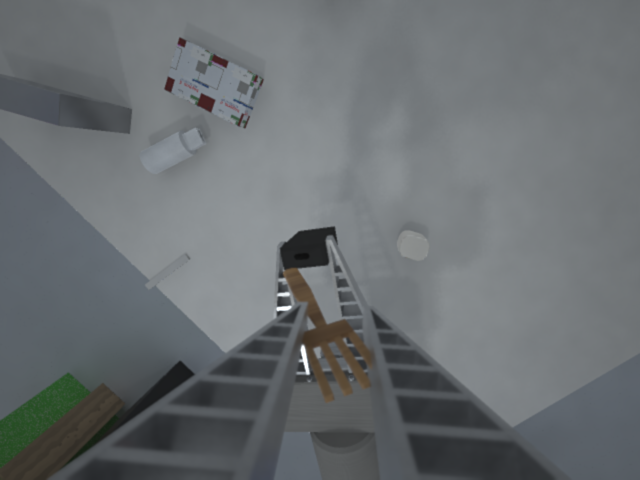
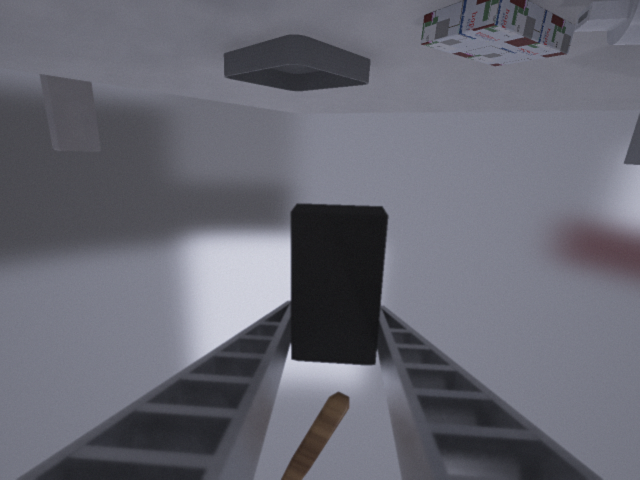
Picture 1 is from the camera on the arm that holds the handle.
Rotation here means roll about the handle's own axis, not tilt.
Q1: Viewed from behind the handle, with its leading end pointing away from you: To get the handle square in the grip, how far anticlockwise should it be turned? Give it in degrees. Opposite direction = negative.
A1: -14.4
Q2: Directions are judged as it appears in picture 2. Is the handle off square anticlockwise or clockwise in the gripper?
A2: Clockwise
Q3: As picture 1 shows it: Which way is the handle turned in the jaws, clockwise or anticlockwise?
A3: Anticlockwise
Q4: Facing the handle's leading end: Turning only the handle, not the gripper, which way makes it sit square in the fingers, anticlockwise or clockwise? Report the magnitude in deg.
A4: Anticlockwise, 14.4°
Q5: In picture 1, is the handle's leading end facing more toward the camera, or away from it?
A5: Away
